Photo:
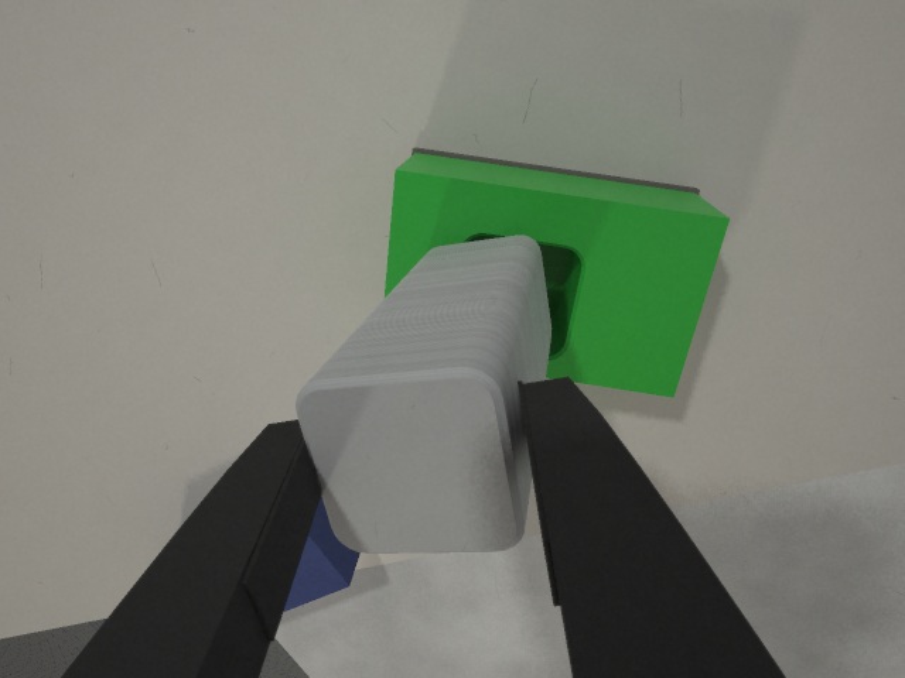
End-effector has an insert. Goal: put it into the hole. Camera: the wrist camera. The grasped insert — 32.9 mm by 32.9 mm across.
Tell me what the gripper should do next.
Tilt the insert's rear end 5.6° right, pivoting on its tip. Twist it 18.1° clockwise, as seen from its rear end. Shift the insert 7.6 mm right and 0.9 mm away from the camera. Then push it straight in.
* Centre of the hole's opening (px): (515, 299)
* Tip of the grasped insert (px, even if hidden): (488, 296)
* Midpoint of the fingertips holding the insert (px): (421, 422)
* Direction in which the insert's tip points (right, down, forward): [0.19, -0.38, 0.91]
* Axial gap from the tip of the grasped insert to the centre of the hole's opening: 2.0 mm
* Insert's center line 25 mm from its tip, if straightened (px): (483, 331)
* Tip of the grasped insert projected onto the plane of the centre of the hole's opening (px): (488, 294)
